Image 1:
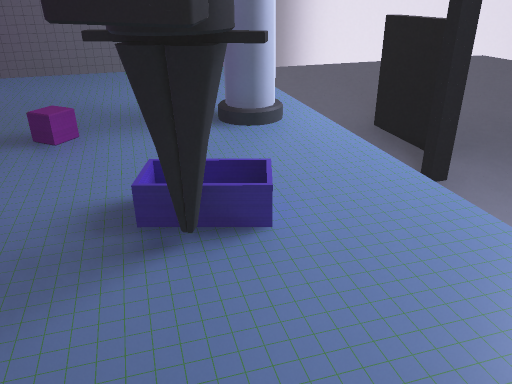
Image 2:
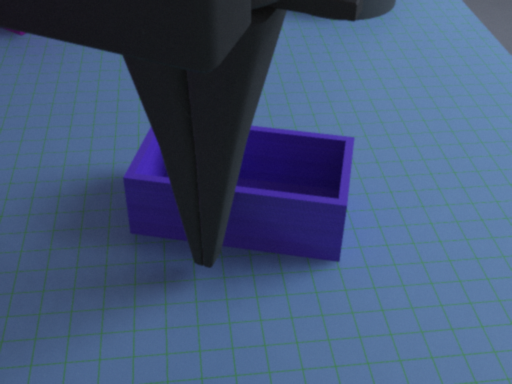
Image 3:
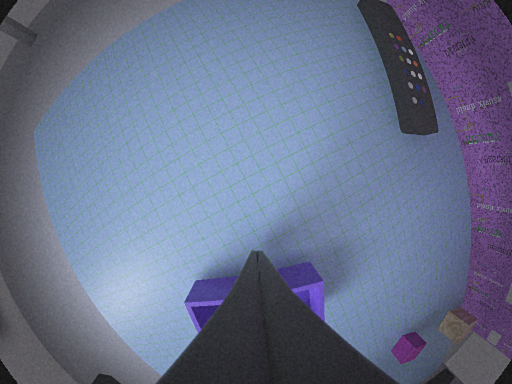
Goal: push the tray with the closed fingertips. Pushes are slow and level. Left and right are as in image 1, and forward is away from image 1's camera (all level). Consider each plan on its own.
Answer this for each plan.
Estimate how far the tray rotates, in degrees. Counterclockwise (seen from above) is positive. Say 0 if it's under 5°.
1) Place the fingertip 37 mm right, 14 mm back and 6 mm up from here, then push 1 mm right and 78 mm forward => 45
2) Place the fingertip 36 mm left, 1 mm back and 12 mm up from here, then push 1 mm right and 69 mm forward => -44
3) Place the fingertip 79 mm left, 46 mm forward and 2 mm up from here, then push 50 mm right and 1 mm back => 0
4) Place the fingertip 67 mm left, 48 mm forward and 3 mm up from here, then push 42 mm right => 0
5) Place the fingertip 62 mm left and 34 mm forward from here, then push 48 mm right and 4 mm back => 10
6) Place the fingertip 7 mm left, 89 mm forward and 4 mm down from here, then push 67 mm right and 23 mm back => -12
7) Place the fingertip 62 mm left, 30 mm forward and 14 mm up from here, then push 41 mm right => 7
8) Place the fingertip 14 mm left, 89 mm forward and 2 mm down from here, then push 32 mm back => 20
